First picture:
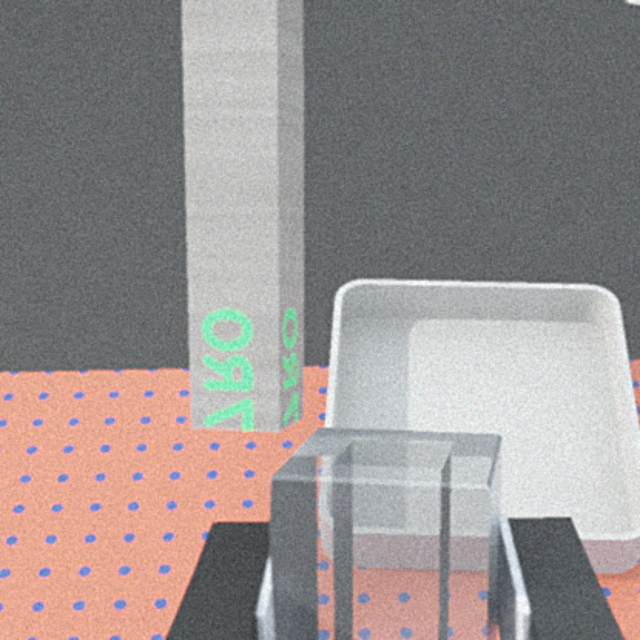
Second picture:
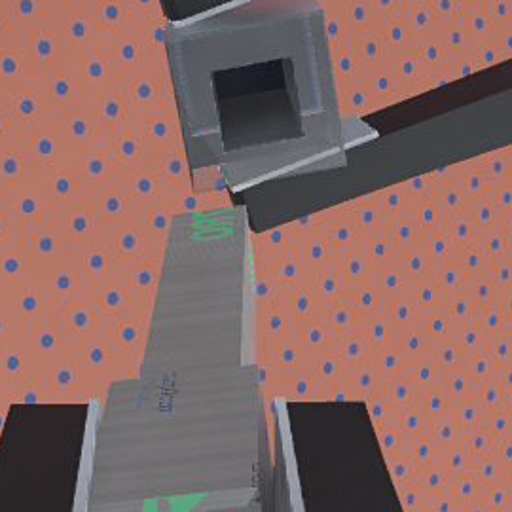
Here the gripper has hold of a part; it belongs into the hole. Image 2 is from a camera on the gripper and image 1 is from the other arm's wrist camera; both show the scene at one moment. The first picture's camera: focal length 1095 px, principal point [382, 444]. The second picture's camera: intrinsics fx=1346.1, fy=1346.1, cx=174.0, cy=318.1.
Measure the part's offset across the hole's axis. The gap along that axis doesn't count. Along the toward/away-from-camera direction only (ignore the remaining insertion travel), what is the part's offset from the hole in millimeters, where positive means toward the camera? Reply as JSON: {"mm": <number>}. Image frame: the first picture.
{"mm": -12.4}
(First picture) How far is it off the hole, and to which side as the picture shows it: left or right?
15.2 mm to the left
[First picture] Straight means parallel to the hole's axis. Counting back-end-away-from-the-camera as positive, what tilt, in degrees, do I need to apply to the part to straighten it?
-3 degrees
